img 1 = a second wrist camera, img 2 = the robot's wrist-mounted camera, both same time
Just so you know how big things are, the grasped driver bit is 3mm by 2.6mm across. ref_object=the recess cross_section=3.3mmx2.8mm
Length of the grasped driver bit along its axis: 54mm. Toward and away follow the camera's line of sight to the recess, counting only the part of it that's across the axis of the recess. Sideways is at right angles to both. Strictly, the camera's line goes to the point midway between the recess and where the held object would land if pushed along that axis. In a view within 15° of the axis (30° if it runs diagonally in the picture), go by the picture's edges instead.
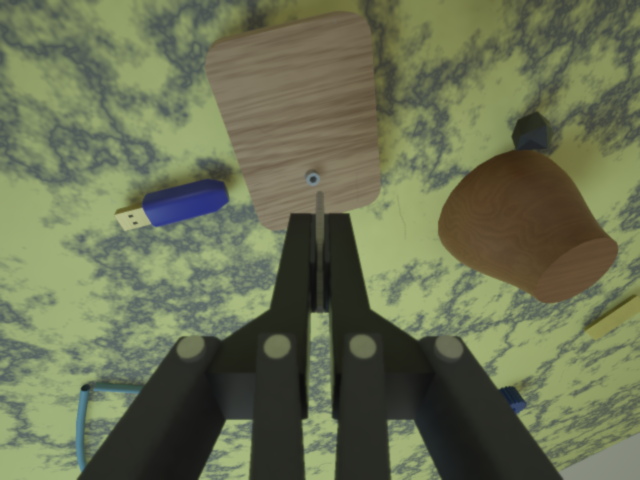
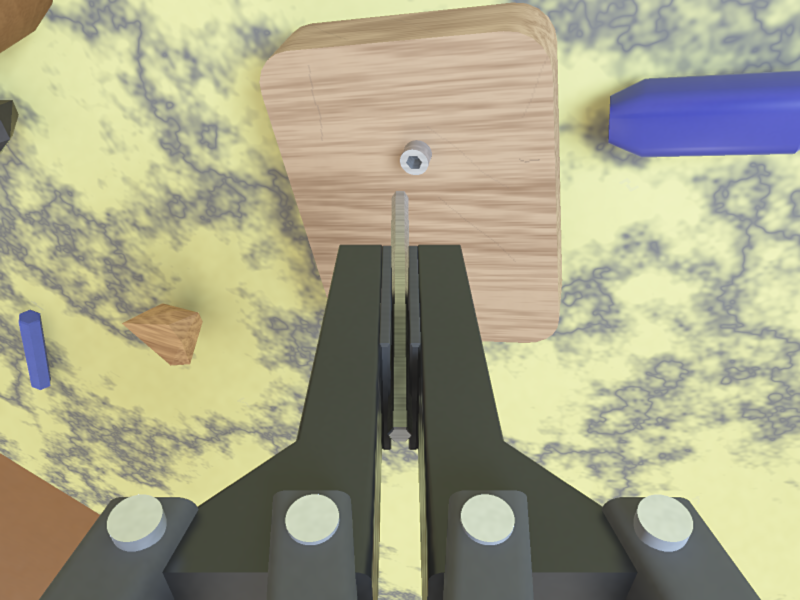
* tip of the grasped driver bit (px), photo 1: (319, 193)
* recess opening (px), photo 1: (313, 179)
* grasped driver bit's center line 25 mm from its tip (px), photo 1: (319, 236)
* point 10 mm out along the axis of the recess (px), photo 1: (318, 191)
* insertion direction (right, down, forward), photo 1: [-0.23, -0.59, 0.78]
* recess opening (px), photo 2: (414, 162)
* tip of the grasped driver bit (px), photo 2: (399, 196)
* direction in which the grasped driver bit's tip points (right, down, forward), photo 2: [0.00, -0.64, 0.77]
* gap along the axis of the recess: 12 mm
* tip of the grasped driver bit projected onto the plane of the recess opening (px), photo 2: (414, 162)
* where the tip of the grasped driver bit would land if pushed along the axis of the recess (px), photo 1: (313, 179)
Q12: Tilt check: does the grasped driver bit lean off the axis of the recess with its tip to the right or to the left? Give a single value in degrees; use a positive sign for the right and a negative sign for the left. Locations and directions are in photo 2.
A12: -12
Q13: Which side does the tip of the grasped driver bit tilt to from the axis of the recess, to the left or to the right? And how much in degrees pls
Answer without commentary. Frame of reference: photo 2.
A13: 12 degrees left
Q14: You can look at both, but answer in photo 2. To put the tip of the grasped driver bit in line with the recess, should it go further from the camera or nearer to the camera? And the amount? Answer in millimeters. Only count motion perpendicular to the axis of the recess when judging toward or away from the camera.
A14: 0 mm
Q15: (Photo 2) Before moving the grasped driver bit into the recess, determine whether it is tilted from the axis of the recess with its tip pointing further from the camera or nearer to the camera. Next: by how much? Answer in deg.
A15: 7 degrees further
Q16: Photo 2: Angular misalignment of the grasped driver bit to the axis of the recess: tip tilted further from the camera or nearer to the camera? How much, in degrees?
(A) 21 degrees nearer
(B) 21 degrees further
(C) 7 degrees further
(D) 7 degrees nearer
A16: C
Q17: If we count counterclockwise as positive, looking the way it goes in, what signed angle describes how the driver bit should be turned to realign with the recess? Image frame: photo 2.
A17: 10°
